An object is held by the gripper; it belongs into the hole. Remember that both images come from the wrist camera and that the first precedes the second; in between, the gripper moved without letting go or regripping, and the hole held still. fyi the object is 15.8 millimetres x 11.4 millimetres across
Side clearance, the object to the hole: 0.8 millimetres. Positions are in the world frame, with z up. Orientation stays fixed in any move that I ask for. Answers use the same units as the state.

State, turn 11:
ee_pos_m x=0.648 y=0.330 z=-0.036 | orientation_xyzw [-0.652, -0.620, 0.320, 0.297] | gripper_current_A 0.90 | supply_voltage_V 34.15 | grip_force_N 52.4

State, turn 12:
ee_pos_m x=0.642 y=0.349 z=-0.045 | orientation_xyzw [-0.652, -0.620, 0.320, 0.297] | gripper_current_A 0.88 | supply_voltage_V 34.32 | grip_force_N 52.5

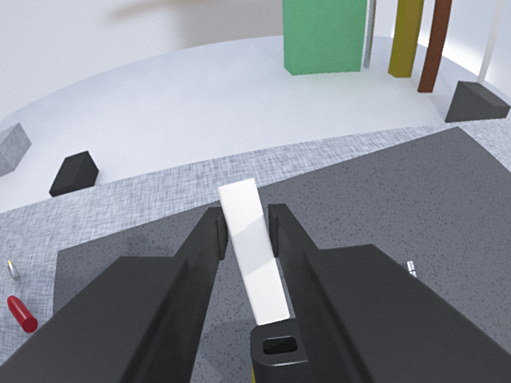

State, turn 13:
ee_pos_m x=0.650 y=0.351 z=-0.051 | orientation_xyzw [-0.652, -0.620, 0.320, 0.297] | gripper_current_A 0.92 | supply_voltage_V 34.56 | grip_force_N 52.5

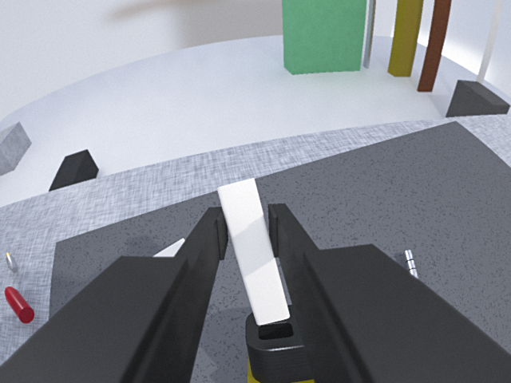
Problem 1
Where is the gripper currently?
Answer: x=0.650 y=0.351 z=-0.051
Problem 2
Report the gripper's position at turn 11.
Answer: x=0.648 y=0.330 z=-0.036
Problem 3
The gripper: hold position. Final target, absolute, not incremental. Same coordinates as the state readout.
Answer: x=0.650 y=0.351 z=-0.051
